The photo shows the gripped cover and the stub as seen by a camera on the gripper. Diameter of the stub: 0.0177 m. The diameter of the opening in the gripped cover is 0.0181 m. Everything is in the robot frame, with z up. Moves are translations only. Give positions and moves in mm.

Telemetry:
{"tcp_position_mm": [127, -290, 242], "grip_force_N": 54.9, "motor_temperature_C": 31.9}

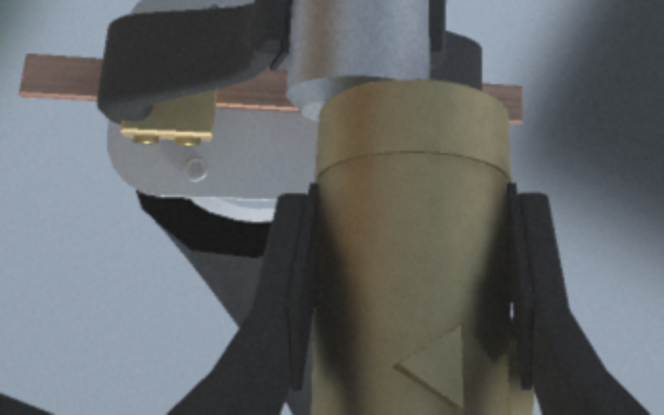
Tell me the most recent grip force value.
54.9 N
